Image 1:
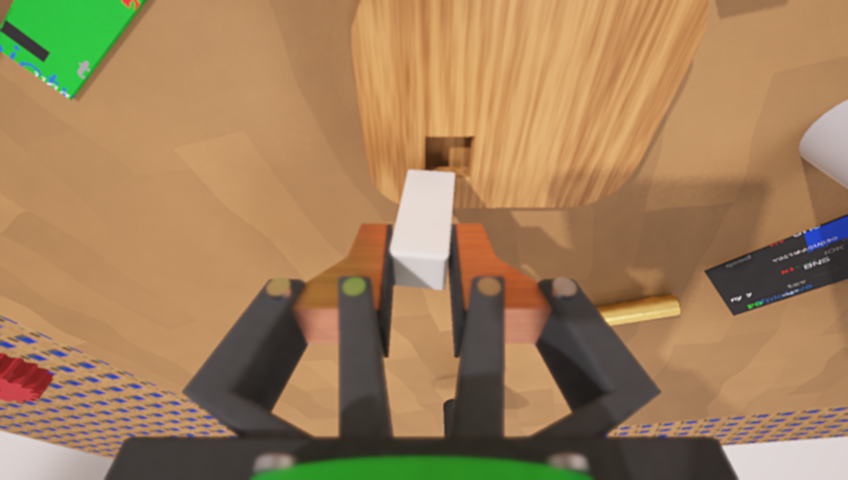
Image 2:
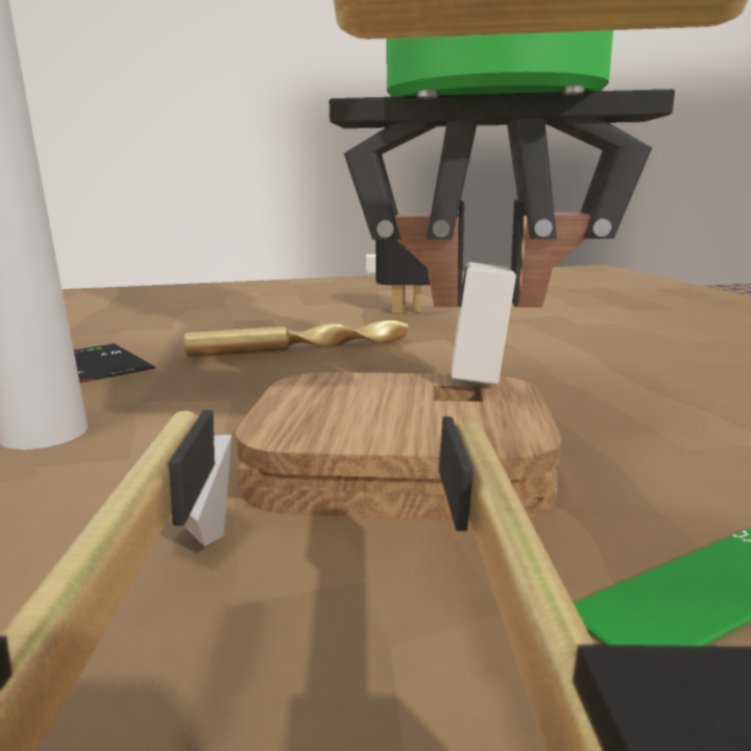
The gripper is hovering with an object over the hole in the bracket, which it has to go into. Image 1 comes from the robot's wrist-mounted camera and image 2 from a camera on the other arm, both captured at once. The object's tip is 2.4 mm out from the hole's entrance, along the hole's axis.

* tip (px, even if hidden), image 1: (431,188)
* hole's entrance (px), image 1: (448,157)
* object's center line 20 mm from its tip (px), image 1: (424,234)
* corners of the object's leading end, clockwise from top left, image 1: (411,170), (451,173), (449,204), (412,201)
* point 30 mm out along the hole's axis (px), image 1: (455,230)
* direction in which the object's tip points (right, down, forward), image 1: [0.11, -0.73, 0.68]
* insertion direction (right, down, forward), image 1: [0.00, -0.72, 0.69]
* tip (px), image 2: (473,376)
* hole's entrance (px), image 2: (457,393)
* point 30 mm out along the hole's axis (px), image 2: (460,290)
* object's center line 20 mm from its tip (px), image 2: (483,311)
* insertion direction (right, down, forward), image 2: [0.01, 0.96, 0.29]
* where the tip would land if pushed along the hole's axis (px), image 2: (473,384)
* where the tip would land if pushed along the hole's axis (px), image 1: (431,183)

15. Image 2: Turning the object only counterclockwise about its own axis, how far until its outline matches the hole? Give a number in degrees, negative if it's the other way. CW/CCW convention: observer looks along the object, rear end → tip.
0

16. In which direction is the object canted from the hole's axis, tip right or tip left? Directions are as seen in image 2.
left

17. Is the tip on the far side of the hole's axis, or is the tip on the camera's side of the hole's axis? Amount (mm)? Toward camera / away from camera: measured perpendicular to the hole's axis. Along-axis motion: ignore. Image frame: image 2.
9.4 mm to the far side

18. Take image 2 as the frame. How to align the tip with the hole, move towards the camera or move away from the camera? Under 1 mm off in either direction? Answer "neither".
towards

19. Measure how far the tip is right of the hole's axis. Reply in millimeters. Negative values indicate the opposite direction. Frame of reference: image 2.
4.6

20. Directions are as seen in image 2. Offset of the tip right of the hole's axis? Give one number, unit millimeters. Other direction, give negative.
4.6

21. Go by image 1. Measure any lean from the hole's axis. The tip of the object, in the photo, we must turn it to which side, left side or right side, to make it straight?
left

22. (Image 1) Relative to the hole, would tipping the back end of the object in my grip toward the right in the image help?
Yes
